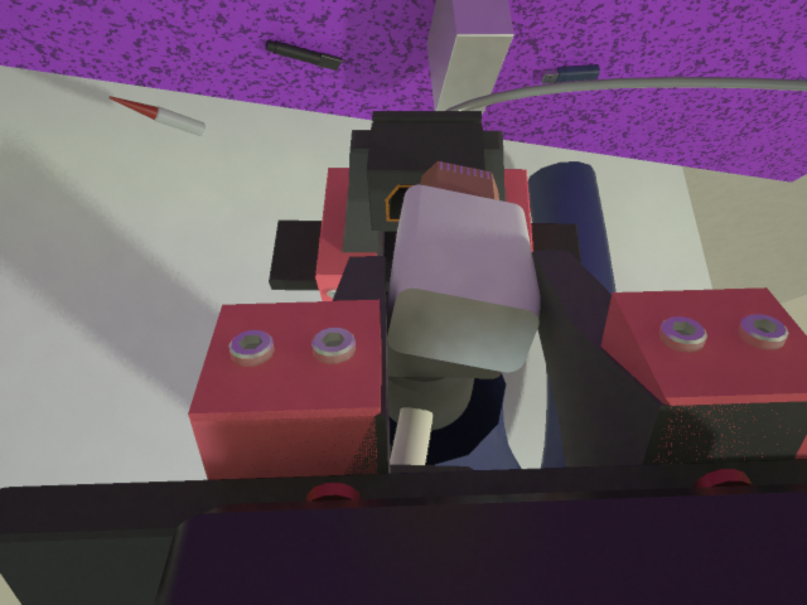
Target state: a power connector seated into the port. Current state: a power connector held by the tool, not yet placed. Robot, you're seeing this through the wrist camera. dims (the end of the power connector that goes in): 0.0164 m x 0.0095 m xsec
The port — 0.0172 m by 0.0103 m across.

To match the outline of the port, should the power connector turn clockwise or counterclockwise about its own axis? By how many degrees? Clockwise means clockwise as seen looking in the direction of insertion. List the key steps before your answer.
Across its tip, its midline runs from (421, 178) to (496, 194)
Matched to the port, that would run from (420, 185) to (498, 187)
So it's rolled about 11° clockwise
So: counterclockwise, 11 deg

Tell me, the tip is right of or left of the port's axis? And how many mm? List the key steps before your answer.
Tip at (459, 186), port at (425, 203)
Gap along the axis ≈ 7.1 mm
Pushed straight in, it lands at (458, 164)
Its miss has a component of 33.3 px right
Scale that way ≈ 4.43 px/mm
Offset = 33.3 / 4.43 = 7.5 mm
So: right, 7.5 mm

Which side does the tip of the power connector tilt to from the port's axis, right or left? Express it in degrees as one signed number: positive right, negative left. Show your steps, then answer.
Tip at (459, 186)
50 mm back along its center line: (461, 331)
If it were straight, that would be at (464, 394)
The difference has a component of 4.8 px left
At about 6.4 px/mm, that's 4.8 / 6.4 = 0.7 mm
Its back end leans asin(0.7 / 50) = 1° that way, so its tip points right
So: +1

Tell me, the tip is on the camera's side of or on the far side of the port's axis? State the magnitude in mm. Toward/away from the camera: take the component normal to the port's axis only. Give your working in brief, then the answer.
Tip at (459, 186), port at (425, 203)
Gap along the axis ≈ 7.1 mm
Pushed straight in, it lands at (458, 164)
Its miss has a component of 39.2 px towards the camera
Scale that way ≈ 3.3 px/mm
Offset = 39.2 / 3.3 = 11.9 mm
So: camera's side, 11.9 mm

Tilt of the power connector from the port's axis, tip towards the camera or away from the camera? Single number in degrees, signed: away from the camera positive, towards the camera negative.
+17

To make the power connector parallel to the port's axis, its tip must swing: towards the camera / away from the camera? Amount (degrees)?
towards, 17 deg
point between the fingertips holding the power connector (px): (457, 270)
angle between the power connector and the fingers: 6 deg
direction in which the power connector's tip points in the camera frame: [0.07, -0.57, 0.82]
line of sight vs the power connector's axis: 25 deg
